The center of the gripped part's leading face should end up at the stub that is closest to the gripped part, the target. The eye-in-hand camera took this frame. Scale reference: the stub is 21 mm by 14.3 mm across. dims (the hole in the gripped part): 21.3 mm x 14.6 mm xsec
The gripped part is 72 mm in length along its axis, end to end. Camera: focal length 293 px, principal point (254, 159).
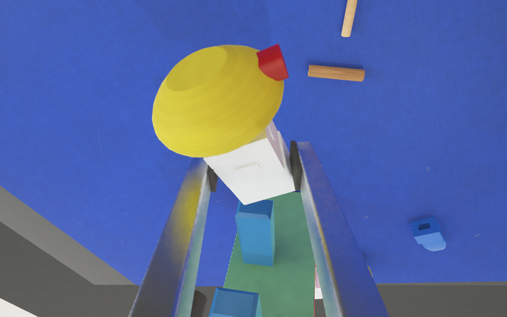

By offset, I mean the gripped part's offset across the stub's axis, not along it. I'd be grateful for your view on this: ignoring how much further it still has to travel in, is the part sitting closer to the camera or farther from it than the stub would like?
closer

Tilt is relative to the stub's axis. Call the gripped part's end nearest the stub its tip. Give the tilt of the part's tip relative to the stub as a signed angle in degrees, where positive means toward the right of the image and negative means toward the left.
+18.1°

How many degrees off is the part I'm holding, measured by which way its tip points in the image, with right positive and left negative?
18.1°

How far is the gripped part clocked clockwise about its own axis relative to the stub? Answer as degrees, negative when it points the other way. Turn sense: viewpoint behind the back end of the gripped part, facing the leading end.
-12.9

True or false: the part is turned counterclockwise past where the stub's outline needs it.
True

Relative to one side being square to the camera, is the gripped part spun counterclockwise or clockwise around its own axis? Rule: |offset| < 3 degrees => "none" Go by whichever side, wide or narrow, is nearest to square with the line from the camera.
Clockwise

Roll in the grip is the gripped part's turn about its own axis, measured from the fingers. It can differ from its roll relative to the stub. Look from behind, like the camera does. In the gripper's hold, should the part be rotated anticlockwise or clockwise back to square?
It should be rotated clockwise by 4.4 degrees.

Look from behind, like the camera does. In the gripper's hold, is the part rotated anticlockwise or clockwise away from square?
It's rotated anticlockwise by 4.4 degrees.

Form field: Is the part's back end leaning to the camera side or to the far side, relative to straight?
The back end leans 8.6° to the camera side.
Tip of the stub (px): (254, 206)
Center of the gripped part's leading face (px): (267, 179)
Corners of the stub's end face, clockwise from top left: (241, 198), (269, 200), (267, 214), (238, 212)
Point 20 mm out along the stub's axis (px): (251, 183)
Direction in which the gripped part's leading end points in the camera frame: [0.36, 0.56, 0.74]
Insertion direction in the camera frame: [0.07, 0.73, 0.68]
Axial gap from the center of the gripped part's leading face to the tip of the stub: 28 mm
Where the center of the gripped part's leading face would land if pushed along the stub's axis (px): (269, 212)
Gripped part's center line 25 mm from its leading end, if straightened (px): (265, 141)
